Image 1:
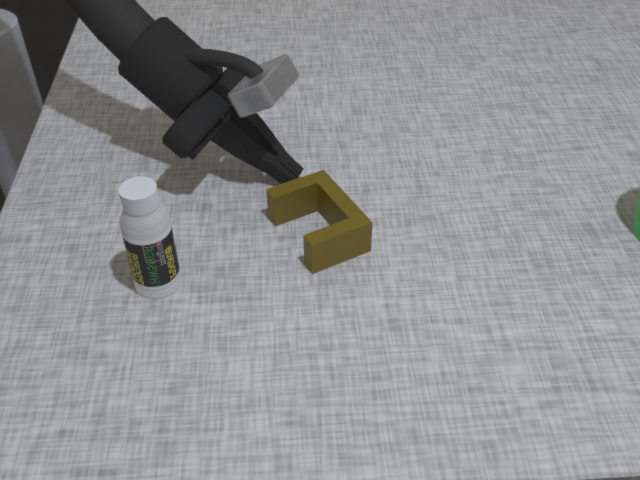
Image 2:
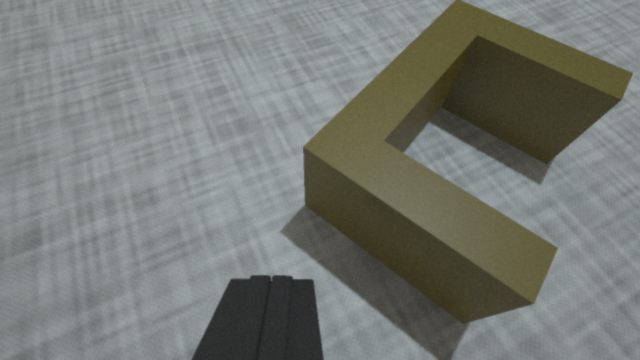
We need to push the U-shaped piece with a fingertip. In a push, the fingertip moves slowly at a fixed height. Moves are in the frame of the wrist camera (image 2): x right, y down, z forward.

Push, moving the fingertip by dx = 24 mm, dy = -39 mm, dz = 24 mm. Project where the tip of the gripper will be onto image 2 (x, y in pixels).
(353, 158)

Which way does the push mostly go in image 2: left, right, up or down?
up

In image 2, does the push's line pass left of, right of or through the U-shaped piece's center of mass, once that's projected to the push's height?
Left of it

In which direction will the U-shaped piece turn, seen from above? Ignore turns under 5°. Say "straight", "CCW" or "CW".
CW

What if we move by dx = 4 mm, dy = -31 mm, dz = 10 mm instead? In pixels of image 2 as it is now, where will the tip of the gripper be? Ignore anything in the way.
(291, 183)

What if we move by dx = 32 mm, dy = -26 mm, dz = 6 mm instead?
(388, 203)
